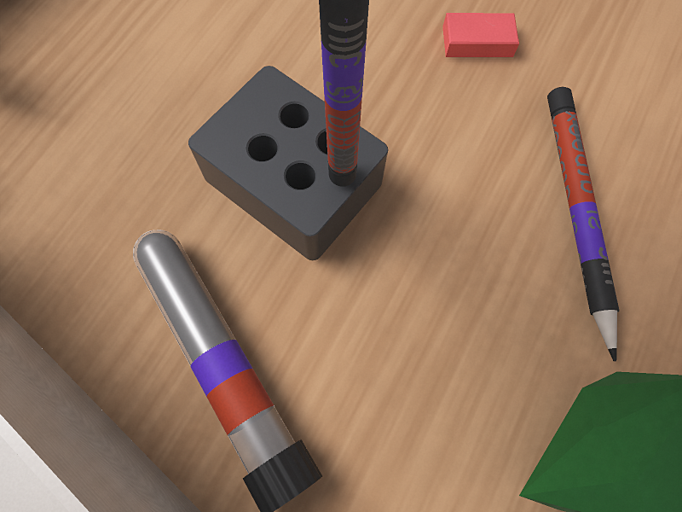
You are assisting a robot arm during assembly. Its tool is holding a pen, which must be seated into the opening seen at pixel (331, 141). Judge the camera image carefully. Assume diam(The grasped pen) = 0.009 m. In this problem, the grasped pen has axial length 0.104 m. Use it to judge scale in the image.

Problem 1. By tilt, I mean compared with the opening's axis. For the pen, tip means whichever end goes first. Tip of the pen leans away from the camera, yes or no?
Yes
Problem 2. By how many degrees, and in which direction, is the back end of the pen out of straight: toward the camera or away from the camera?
5°, toward the camera
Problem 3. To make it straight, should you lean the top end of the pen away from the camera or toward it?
away
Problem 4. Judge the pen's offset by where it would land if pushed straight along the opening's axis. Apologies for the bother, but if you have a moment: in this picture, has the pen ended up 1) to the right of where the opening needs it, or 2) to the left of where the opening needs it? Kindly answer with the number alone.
1
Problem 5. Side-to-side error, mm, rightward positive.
4 mm
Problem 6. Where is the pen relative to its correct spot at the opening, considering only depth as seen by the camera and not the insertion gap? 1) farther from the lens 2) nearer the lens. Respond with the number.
2
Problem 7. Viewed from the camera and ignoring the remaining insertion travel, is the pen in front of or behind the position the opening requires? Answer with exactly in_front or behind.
in_front
